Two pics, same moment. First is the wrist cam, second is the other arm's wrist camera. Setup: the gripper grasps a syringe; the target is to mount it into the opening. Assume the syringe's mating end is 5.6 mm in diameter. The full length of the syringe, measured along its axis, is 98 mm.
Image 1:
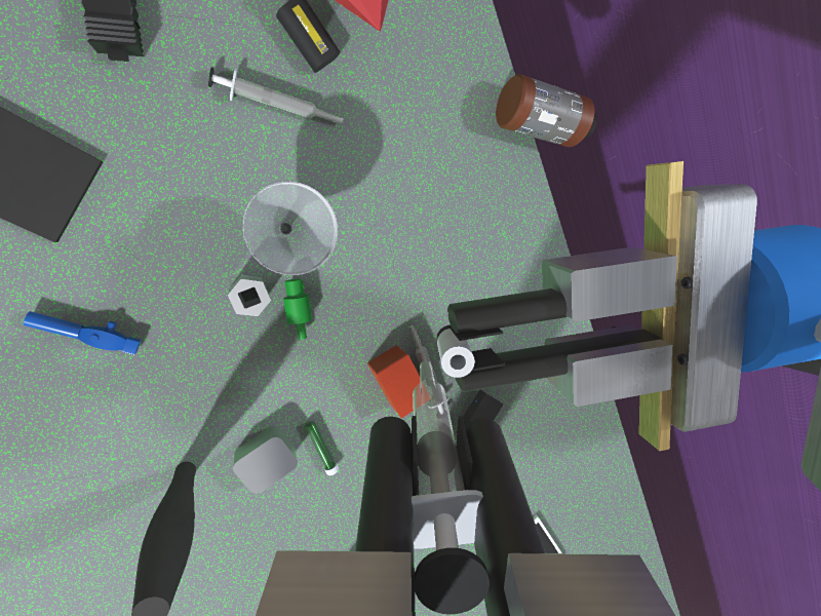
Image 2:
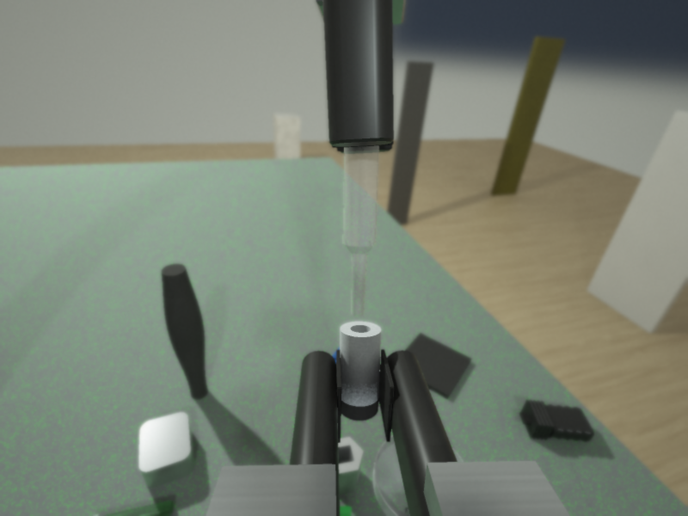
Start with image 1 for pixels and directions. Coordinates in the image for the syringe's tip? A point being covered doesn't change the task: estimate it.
(425, 366)

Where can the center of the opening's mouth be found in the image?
(457, 362)

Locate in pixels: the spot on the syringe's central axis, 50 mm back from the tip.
(433, 435)

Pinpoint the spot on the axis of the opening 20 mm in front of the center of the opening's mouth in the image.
(464, 384)

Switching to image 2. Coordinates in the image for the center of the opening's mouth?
(360, 328)

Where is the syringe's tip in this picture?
(357, 314)

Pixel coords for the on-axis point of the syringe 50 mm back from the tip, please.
(361, 167)

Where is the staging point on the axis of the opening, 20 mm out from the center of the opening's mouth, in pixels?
(361, 266)

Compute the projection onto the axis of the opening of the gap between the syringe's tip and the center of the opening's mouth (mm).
0.2 mm

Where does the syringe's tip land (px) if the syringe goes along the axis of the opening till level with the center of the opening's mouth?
(357, 314)

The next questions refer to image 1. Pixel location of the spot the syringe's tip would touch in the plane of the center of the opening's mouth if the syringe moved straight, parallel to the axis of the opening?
(425, 365)

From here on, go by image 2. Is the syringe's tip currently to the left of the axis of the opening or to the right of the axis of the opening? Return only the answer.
Left
